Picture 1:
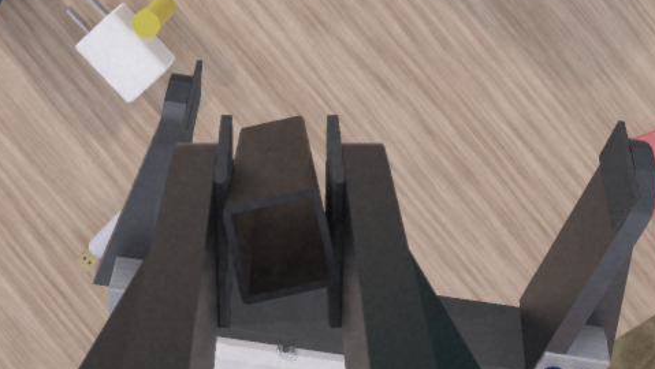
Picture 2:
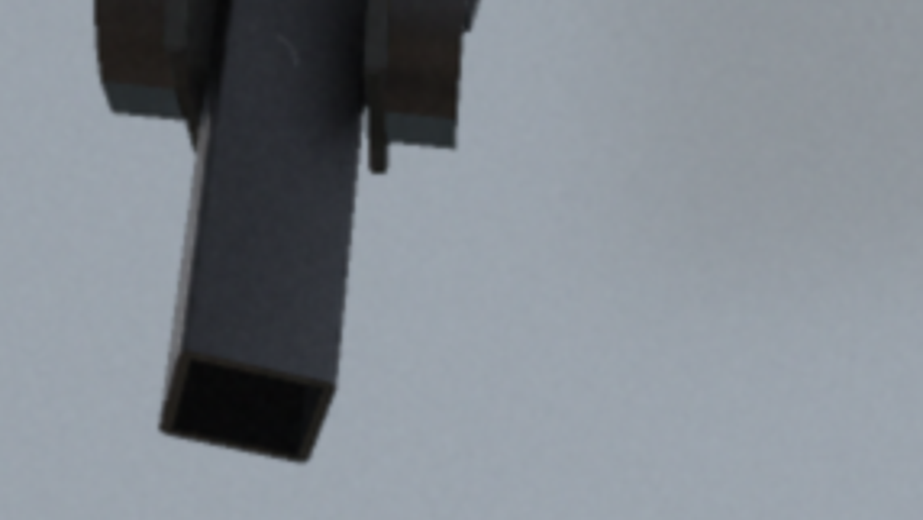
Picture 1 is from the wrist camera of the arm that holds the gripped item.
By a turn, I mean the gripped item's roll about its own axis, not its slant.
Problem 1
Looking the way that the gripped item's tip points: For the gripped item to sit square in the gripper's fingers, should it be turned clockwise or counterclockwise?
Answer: clockwise
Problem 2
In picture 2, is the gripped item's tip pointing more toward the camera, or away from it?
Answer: toward
